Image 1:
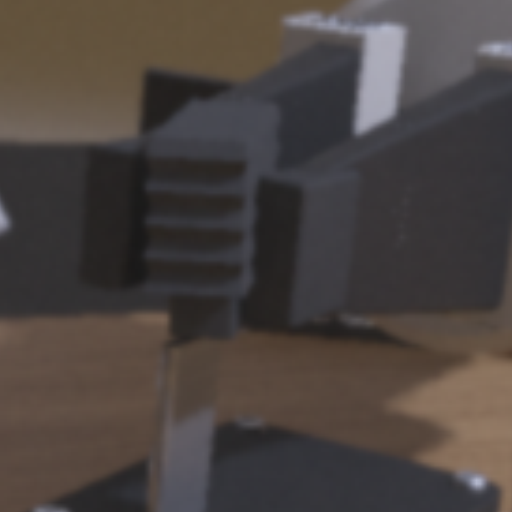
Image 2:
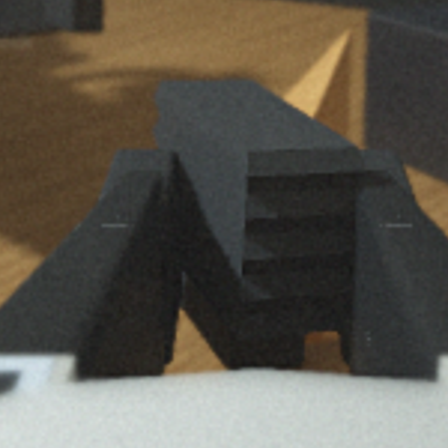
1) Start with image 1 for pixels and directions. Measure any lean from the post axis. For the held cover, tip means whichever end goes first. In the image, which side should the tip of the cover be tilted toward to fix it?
Left

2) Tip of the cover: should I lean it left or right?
Left.

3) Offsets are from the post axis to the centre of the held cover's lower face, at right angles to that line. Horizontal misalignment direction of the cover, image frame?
right
